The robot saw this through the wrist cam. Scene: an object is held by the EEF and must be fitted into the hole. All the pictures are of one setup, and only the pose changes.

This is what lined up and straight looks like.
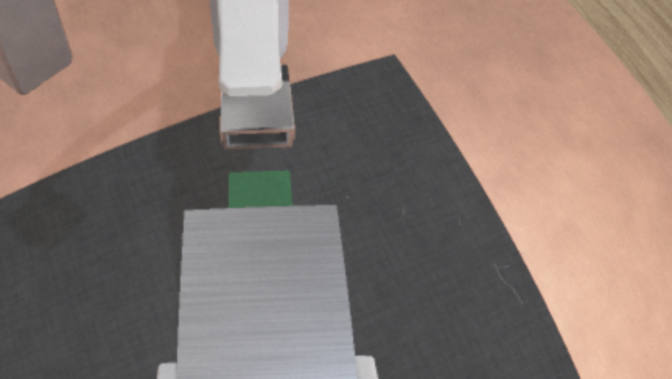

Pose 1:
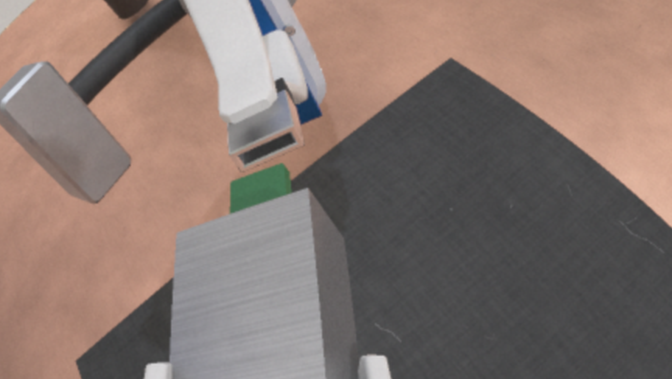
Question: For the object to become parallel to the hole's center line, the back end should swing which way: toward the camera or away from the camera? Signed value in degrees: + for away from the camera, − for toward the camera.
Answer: -11

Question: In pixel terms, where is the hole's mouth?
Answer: (266, 150)

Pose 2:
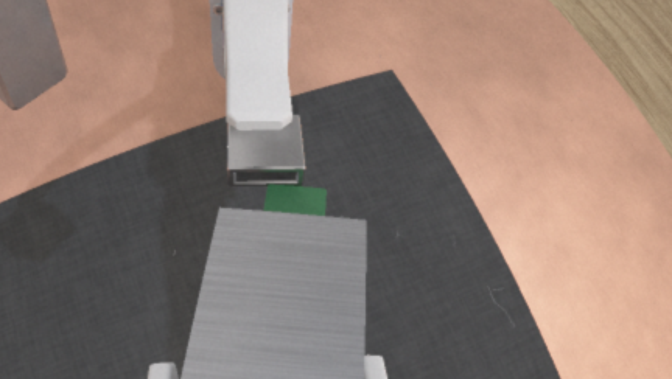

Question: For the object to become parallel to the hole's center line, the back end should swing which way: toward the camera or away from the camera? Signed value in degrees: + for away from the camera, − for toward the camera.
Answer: 7

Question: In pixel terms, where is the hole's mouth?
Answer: (266, 177)

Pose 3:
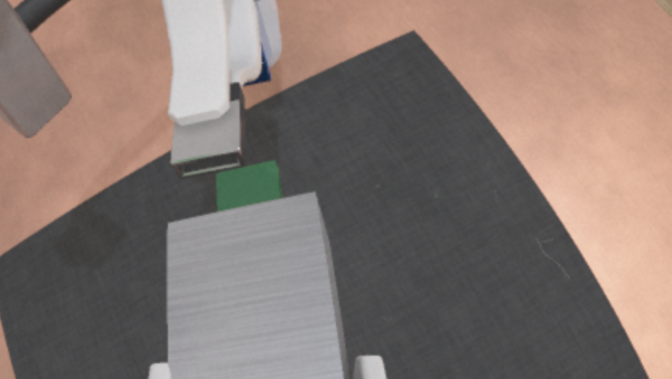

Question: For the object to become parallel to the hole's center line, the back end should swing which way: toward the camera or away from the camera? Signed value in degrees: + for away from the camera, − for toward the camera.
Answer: -1

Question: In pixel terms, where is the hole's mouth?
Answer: (208, 165)

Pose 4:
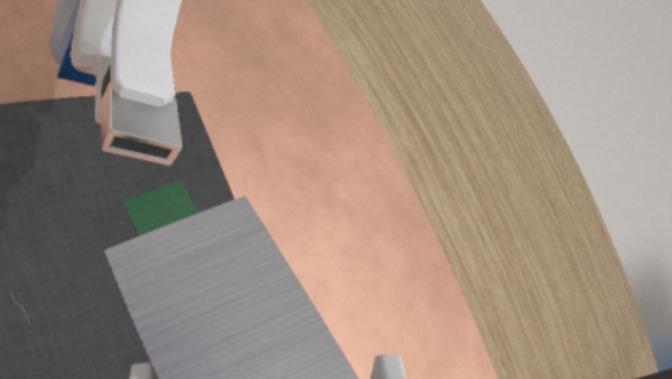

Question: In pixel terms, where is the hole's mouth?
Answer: (141, 149)

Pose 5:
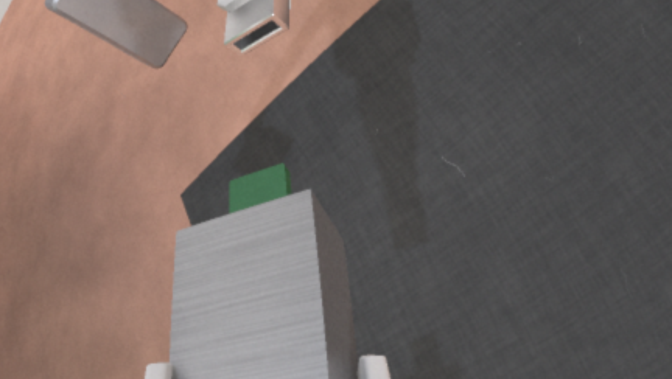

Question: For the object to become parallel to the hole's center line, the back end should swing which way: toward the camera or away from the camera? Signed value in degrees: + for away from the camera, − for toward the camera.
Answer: 10

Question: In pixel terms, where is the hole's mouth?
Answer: (255, 36)

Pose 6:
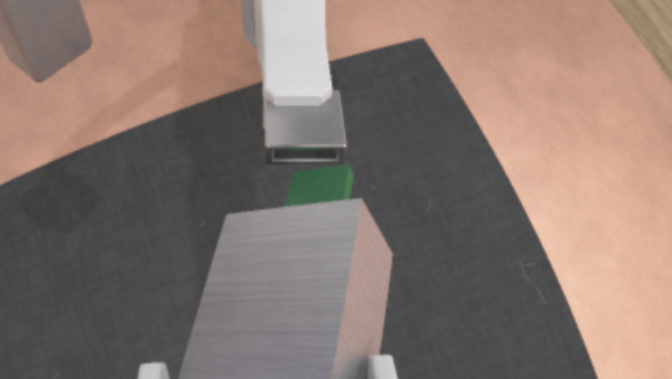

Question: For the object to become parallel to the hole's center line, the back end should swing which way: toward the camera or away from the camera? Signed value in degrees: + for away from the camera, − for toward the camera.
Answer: 2

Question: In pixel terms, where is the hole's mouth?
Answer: (305, 155)

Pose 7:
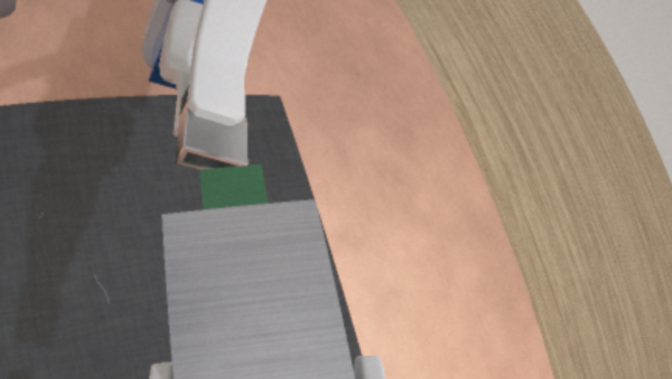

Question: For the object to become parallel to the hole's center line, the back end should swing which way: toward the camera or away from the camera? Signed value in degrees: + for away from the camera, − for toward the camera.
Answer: -3

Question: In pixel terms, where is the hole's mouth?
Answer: (211, 164)
